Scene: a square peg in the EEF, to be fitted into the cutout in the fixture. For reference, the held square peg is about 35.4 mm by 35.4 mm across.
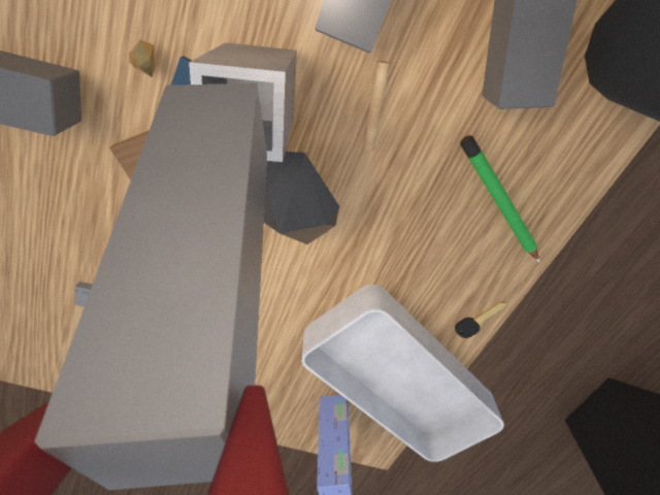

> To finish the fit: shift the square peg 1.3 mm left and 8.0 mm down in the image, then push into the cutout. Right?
Not yet. Swing the square peg's back end 3.4° left and 17.7° up in the image, pivoting on its tip. Turn it 5.7° clockwise, as seen from its back end. Then make that move, and push it straight in.
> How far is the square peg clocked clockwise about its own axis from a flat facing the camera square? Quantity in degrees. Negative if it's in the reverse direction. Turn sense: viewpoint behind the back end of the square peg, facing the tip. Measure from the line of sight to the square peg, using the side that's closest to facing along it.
-19.3
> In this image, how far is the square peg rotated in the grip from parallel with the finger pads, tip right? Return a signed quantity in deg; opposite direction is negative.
-4.6
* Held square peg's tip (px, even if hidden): (220, 122)
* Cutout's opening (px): (238, 115)
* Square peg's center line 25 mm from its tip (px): (214, 158)
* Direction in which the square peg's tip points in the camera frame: [-0.08, -0.75, 0.65]
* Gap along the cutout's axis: 43.4 mm
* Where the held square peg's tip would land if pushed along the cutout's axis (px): (239, 99)
